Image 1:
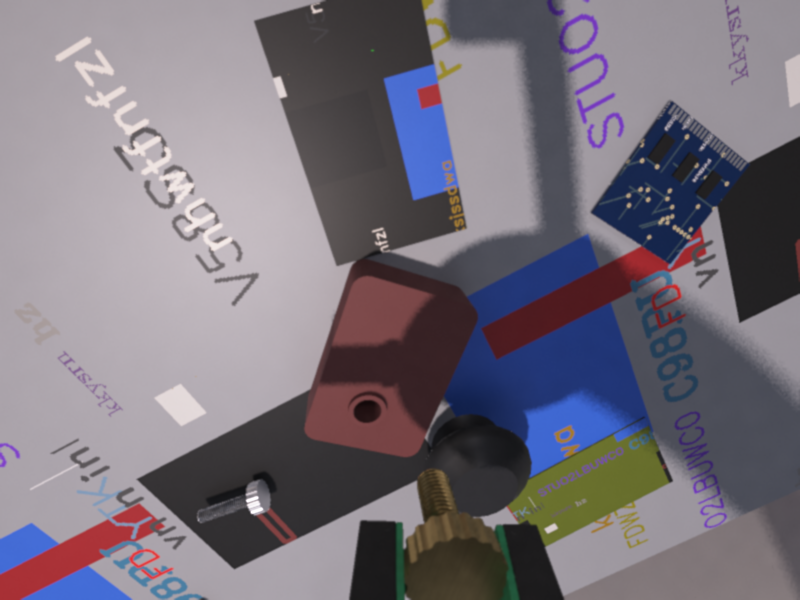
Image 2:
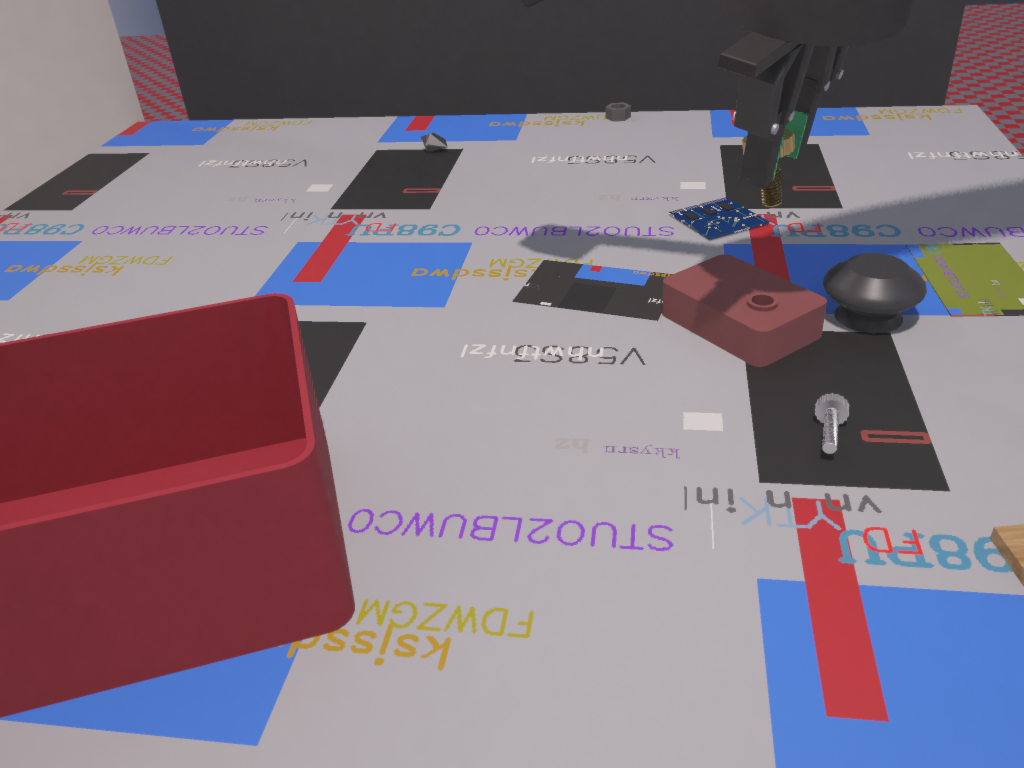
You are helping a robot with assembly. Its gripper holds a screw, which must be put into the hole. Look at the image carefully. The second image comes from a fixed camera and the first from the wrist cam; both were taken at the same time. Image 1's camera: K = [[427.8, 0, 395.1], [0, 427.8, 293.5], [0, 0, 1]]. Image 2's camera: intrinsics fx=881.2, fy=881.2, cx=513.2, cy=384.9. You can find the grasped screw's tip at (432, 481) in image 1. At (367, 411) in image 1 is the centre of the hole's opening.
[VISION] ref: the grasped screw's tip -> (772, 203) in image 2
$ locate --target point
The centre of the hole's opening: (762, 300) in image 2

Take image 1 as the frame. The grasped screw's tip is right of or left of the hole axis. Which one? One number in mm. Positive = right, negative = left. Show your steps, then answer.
Leading end at (432, 481), hole at (367, 411)
Gap along the axis ≈ 44.7 mm
Pushed straight in, it lands at (410, 394)
Its miss has a component of 45.1 px right
Scale that way ≈ 2.51 px/mm
Offset = 45.1 / 2.51 = 18.0 mm
=> 18.0
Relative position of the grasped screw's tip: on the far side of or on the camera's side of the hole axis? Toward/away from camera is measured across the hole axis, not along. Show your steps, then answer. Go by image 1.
Image 1: leading end at (432, 481), hole at (367, 411)
Image 2: leading end at (772, 203), hole at (762, 300)
Let g be the gap along the axis, d the offset away from image 1's camera, and s the offset to the right in image 1
s ≈ 17.9 mm
In image 1 it looks 22.6 mm out along the axis: 0.61 g + 0.79 d - 0.07 s = 22.6
In image 2 it looks 48.0 mm out along the axis: 0.88 g - 0.1 d + 0.47 s = 48.0
Solving: g = 44.5 mm, d = -4.2 mm
=> Camera's side
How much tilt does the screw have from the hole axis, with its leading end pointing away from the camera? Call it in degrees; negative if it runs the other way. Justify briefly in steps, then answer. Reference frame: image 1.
If it were straight, the screw would be seen about 47° from end-on
It's seen about 38° from end-on
Its back end leans 47 - 38 = 9° towards the camera, so its leading end points away from the camera
=> 9
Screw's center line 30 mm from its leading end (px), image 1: (453, 566)
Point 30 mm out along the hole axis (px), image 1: (372, 467)
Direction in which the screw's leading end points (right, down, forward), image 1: [-0.08, -0.23, 0.97]
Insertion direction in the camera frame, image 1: [-0.12, -0.37, 0.92]
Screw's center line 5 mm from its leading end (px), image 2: (771, 193)
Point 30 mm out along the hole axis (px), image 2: (768, 246)
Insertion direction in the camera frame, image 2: [0.07, 0.82, 0.56]
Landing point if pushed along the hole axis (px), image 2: (763, 283)
